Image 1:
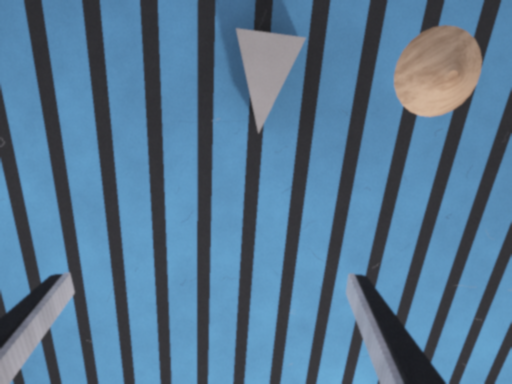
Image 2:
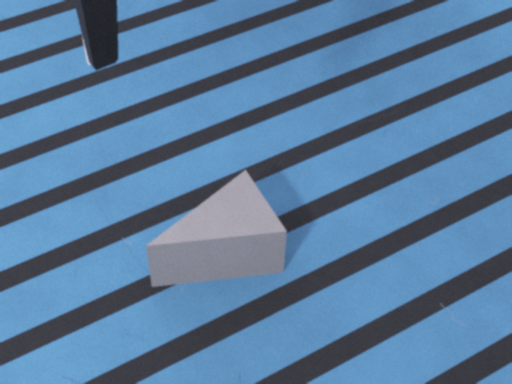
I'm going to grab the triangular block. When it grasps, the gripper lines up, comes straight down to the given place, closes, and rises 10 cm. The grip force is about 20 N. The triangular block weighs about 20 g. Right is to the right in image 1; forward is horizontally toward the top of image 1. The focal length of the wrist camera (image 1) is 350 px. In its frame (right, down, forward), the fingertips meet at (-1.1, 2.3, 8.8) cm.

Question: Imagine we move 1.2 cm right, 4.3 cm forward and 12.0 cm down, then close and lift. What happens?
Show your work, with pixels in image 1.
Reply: Open fingertips: (188, 71) and (320, 72)
Their height above the table: 1.5 cm
Way in: clear.
The fingers overlap it by 1.2 cm from their tips.
Width at the pads: 2.1 cm
Once gripped, the pads press on it about 20° from head-on.
Weight: about 20 g
Center of mass: (265, 67), 0.2 cm horizontally from the middle of where it's gripped
The pads can hold that.
Answer: It's held firmly, and lifts cleanly.

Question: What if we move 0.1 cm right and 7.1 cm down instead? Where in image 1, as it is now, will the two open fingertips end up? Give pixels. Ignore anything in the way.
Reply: (150, 181) and (307, 182)

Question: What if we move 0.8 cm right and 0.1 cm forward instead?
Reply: (105, 277) and (380, 278)

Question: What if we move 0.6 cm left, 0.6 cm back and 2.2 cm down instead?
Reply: (89, 254) and (307, 255)

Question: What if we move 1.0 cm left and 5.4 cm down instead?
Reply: (111, 197) and (286, 198)
